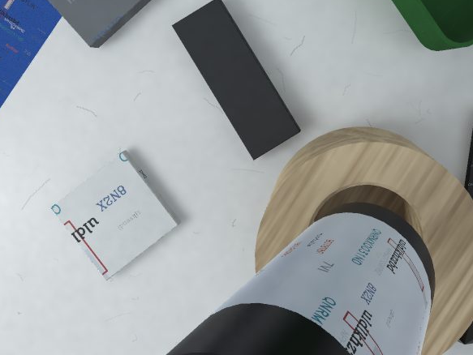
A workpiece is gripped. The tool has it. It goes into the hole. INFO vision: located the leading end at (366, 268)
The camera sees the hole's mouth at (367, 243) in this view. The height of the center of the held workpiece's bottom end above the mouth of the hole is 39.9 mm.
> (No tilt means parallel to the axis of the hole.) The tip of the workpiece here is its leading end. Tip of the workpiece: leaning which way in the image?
Right
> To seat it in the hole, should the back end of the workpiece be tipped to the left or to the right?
right
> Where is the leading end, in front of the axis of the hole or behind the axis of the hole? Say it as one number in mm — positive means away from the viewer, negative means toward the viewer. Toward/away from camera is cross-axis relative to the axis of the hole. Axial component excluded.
-5.0
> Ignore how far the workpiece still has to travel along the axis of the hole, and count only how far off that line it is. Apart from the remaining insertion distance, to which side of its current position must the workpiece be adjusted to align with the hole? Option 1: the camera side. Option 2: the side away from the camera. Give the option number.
2
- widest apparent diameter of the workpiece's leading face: 134 px
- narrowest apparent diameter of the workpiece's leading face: 114 px
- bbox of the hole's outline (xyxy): [310, 185, 424, 300]
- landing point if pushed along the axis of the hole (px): (358, 235)
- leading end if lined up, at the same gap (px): (376, 278)
